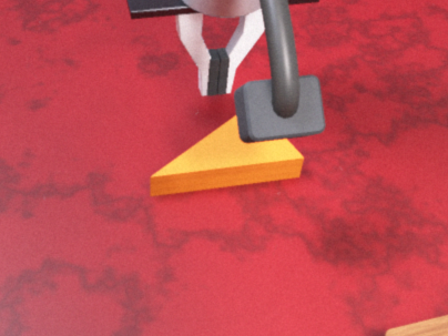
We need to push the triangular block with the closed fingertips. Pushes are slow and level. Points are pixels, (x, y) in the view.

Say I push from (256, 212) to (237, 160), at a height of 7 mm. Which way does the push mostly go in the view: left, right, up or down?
up

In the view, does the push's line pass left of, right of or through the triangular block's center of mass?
Through it

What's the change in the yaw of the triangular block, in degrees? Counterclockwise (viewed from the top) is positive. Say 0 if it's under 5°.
0
